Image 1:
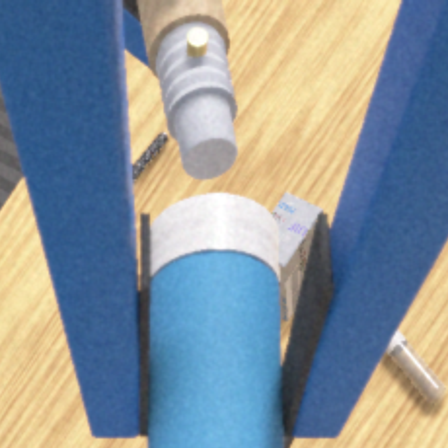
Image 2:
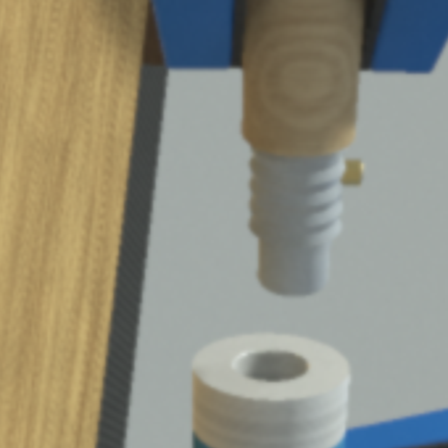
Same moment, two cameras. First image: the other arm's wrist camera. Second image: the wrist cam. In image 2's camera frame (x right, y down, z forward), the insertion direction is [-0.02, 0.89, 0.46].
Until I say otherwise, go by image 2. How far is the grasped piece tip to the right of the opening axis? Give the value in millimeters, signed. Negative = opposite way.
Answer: 2.4
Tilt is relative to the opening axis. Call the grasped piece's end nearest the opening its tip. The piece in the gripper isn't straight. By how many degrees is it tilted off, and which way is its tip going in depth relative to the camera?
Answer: 9°, tip away from the camera
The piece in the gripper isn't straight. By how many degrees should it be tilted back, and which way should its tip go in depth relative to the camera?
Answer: 9°, tip toward the camera
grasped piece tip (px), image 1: [210, 159]
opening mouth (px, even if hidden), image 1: [212, 239]
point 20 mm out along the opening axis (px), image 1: [210, 128]
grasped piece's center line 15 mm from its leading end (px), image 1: [194, 79]
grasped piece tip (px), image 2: [292, 279]
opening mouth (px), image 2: [270, 365]
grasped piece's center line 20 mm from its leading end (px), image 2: [298, 134]
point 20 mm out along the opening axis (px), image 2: [276, 222]
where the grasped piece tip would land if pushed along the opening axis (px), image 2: [288, 366]
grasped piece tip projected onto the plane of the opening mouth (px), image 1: [211, 229]
